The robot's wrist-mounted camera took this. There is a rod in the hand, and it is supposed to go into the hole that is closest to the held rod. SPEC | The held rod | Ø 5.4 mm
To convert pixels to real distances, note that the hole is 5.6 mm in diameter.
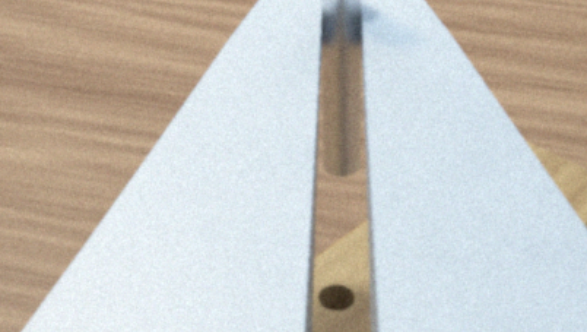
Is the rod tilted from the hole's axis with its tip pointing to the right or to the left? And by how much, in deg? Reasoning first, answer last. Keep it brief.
Tip at (341, 167)
20 mm back along its center line: (341, 45)
If it were straight, that would be at (347, 45)
The difference has a component of 5.8 px to the left
At about 7.46 px/mm, that's 5.8 / 7.46 = 0.8 mm
Its tail end leans asin(0.8 / 20) = 2° that way, so its tip points to the right
Answer: right, 2°
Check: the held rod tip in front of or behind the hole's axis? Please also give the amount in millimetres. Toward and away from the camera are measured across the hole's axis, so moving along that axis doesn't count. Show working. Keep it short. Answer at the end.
Tip at (341, 167), hole at (336, 297)
Gap along the axis ≈ 23.1 mm
Pushed straight in, it lands at (335, 290)
Its miss has a component of 7.3 px away from the viewer
Scale that way ≈ 4.67 px/mm
Offset = 7.3 / 4.67 = 1.6 mm
Answer: behind, 1.6 mm
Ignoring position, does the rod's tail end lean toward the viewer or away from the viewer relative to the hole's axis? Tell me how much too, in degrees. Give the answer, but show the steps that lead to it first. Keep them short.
If it were straight, the rod would be seen about 54° from end-on
It's seen about 54° from end-on
Its tail end leans 54 - 54 = 0°
Answer: 0°
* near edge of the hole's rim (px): (336, 311)
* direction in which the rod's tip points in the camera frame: [0.00, 0.89, 0.45]
